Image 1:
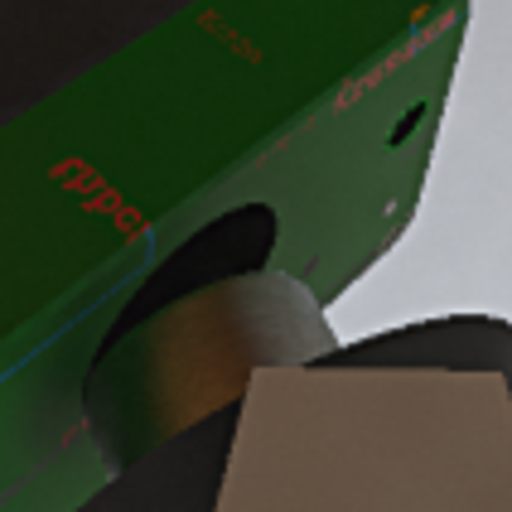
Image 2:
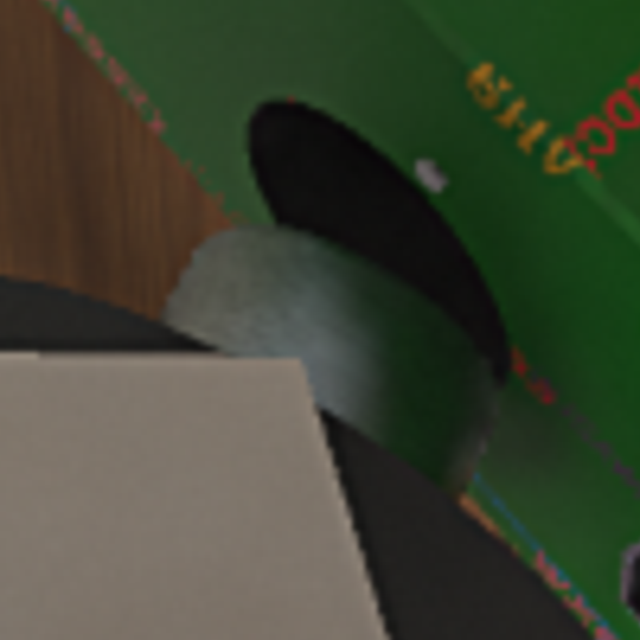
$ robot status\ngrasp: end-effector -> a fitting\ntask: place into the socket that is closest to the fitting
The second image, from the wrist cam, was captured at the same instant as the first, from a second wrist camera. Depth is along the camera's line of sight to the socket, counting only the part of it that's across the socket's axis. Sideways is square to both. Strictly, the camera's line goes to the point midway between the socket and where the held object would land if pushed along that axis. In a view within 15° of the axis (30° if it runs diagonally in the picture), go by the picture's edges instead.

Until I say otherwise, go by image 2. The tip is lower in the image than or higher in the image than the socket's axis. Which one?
lower
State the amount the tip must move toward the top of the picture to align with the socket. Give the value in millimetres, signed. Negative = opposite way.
+2.7
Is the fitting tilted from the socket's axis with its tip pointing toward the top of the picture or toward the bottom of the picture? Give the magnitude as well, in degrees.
up, 18 degrees
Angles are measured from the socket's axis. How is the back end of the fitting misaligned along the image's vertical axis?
Tilted down
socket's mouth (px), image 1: x=185, y=310
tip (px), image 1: x=196, y=347
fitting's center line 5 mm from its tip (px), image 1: x=220, y=395
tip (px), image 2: x=348, y=325
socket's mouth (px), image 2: x=370, y=249
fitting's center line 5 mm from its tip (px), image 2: x=315, y=389
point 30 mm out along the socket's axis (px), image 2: x=29, y=551
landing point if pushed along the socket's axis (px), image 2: x=390, y=287
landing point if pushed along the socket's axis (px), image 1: x=165, y=317
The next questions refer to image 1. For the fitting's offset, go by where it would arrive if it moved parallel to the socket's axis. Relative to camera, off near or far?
Near
